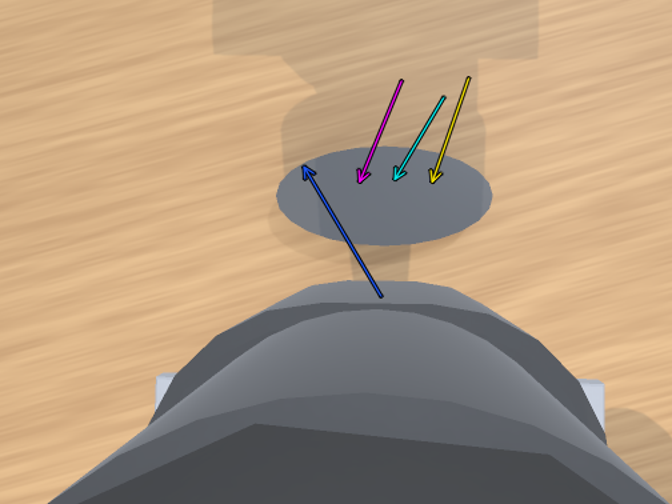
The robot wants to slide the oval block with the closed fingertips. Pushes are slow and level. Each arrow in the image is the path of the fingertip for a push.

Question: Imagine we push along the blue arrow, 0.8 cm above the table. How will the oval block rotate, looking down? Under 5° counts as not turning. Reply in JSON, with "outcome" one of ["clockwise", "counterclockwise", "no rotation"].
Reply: {"outcome": "clockwise"}
